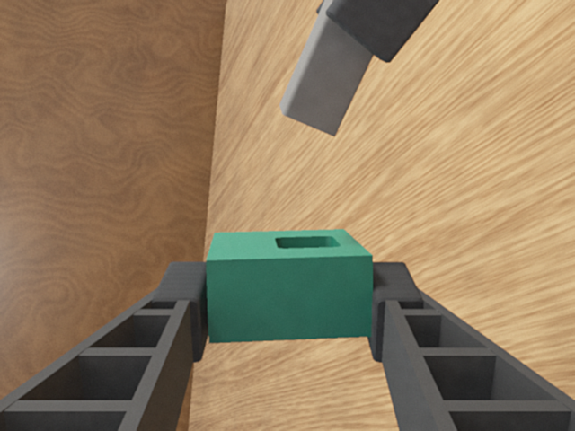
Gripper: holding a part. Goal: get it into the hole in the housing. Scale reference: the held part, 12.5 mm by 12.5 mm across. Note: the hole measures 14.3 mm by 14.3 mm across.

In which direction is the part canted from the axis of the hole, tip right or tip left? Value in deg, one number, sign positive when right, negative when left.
-25

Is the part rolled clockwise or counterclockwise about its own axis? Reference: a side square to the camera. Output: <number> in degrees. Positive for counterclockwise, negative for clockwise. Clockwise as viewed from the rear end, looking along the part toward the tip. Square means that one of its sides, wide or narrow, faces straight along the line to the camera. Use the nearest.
10

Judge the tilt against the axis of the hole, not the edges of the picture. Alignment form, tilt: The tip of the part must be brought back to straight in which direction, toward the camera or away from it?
The tip must be brought back 11° toward the camera.

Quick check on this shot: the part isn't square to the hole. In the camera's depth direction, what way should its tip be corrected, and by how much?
Toward the camera, 11°
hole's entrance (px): x=306, y=241
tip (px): x=306, y=120
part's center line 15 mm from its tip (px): x=335, y=56
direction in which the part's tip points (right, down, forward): [-0.40, 0.86, 0.31]
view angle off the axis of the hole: 79 degrees
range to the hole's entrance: 13.2 cm
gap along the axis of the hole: 28.0 mm
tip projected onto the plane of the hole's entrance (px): x=307, y=243
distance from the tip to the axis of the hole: 1.9 mm
